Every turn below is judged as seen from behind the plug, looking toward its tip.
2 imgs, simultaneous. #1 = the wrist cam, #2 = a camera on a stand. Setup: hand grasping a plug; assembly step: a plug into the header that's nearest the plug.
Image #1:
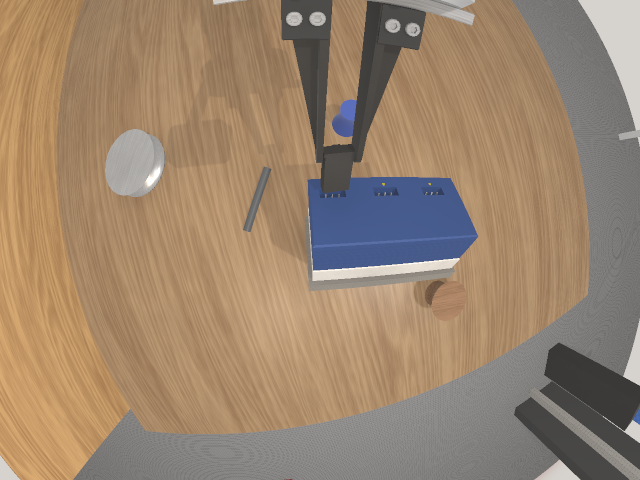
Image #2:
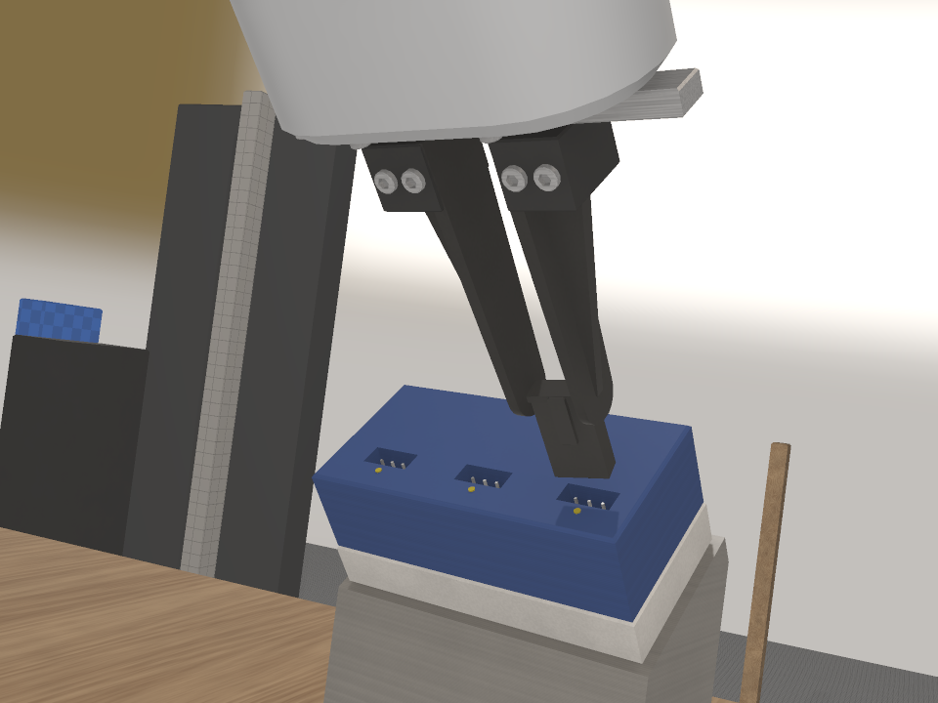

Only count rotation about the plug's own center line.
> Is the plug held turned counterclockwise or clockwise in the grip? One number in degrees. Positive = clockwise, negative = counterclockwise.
-10
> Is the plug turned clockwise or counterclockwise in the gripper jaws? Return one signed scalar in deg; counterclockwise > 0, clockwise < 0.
10
